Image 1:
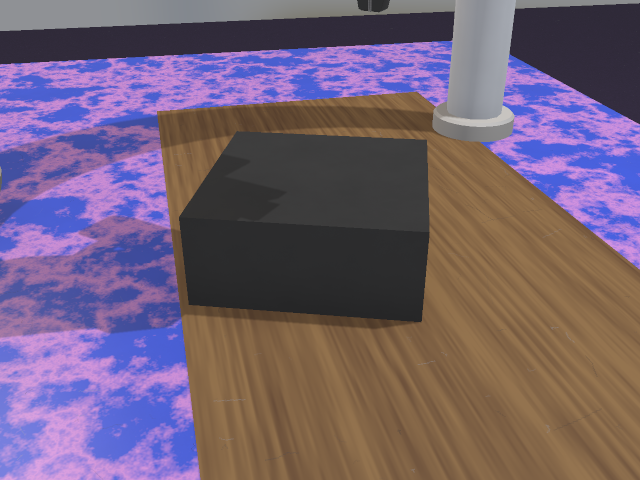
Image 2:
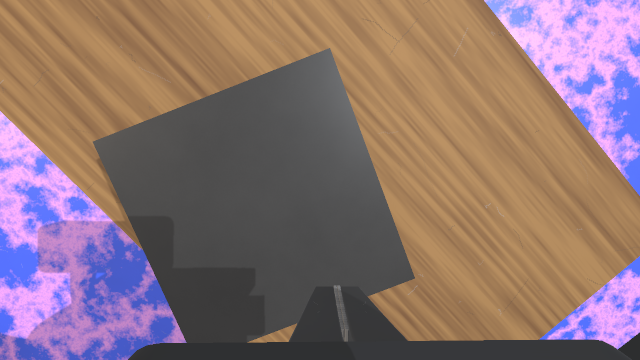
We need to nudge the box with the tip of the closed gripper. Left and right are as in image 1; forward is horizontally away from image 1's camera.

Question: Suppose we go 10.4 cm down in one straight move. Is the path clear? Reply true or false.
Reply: true
